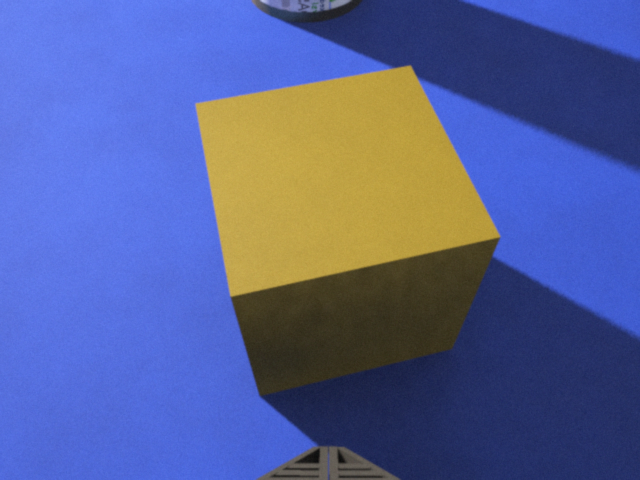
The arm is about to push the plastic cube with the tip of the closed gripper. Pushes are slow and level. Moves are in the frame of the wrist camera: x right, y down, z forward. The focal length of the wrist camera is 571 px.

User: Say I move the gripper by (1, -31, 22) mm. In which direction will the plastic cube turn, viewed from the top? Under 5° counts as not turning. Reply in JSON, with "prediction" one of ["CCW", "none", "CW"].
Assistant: {"prediction": "none"}

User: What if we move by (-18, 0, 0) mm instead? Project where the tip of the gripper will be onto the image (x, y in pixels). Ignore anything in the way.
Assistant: (243, 462)

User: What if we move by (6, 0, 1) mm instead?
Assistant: (358, 460)

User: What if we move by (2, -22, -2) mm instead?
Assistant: (337, 362)
